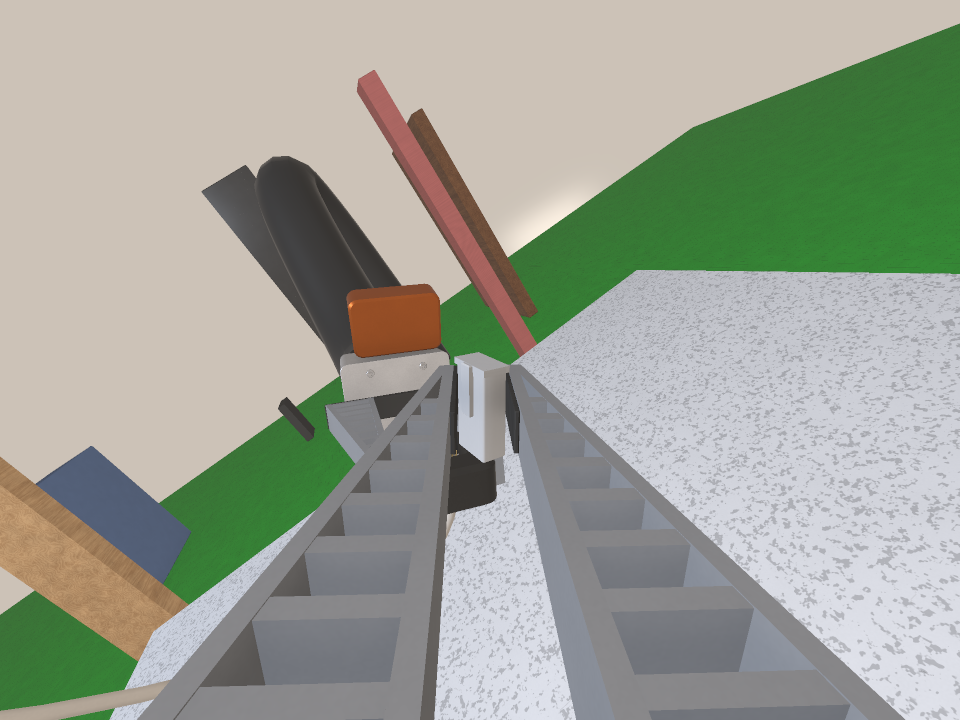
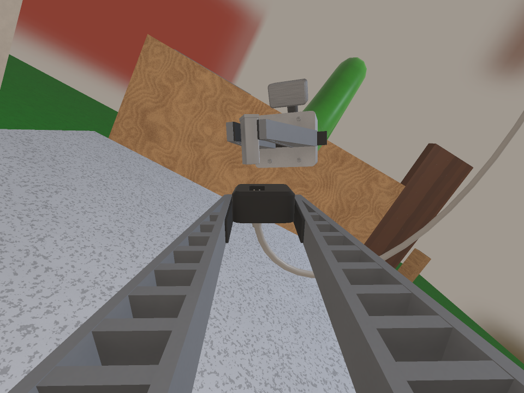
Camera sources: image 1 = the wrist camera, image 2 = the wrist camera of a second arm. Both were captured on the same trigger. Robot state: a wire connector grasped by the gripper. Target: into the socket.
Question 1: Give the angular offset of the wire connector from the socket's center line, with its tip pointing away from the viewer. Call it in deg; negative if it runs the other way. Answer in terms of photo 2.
-1.5
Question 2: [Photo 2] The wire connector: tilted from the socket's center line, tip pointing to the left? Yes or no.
no
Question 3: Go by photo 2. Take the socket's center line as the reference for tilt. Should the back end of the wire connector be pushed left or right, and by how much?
Right, 2.6°
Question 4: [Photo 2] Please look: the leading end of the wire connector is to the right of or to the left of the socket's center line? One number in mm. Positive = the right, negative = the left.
-3.6
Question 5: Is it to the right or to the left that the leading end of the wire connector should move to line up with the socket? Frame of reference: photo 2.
right
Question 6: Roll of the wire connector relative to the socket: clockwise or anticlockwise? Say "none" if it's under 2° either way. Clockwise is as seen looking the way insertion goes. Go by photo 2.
anticlockwise
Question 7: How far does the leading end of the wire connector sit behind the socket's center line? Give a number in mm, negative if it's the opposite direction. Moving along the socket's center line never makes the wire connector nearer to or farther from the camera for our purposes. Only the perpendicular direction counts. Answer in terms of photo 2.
27.1
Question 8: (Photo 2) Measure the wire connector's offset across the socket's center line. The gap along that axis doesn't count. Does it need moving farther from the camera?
No.
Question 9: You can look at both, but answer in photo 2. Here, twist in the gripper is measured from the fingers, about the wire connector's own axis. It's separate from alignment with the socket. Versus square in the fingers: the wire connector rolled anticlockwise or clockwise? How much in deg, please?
anticlockwise, 31.5°
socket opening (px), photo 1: [450, 446]
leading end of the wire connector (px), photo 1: [481, 449]
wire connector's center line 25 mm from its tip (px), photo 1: [481, 376]
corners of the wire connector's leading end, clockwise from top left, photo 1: [458, 443], [479, 436], [505, 455], [483, 463]
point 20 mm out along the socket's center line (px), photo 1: [446, 397]
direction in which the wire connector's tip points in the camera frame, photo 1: [0.00, 0.95, 0.30]
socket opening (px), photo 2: [256, 188]
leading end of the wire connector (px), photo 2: [250, 164]
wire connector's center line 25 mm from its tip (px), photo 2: [248, 124]
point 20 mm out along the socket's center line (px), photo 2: [256, 150]
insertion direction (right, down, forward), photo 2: [0.00, 0.98, 0.20]
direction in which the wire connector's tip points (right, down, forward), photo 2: [0.04, 0.98, 0.17]
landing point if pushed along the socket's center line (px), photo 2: [250, 181]
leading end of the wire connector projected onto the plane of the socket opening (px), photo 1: [483, 480]
